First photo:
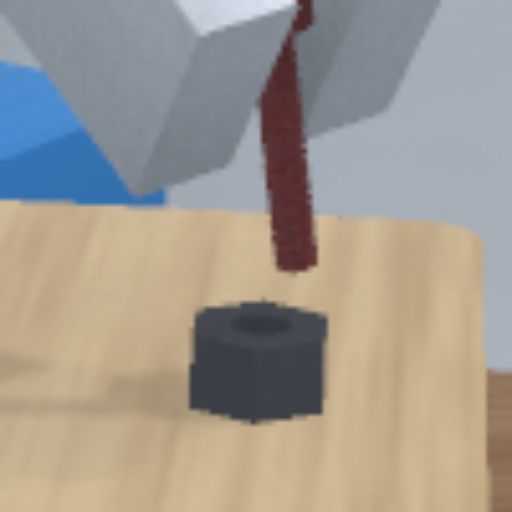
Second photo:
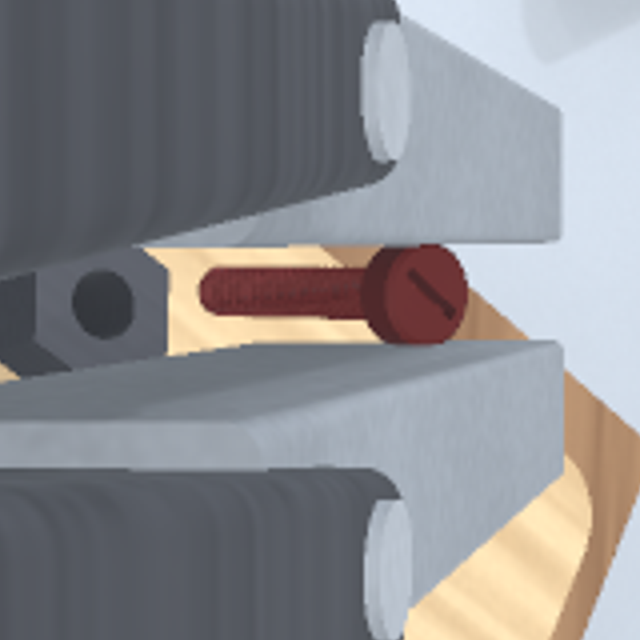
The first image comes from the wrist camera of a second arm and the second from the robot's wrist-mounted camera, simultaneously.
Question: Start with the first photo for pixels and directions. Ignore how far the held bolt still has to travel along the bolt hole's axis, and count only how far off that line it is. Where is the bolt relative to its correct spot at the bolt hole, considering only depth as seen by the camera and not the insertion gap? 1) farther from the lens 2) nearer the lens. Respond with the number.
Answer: 2
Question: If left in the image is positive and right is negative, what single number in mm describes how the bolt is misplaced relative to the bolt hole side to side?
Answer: -2 mm
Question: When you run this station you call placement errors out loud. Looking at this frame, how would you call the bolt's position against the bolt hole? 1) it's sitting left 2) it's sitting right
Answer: 2
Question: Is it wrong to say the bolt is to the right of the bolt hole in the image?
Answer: No
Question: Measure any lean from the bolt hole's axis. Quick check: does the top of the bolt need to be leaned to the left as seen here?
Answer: No.
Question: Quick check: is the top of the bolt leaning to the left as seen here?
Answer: Yes.
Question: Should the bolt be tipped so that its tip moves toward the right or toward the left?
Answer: Its tip should move toward the left.
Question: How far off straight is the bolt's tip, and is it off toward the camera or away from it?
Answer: 5°, away from the camera
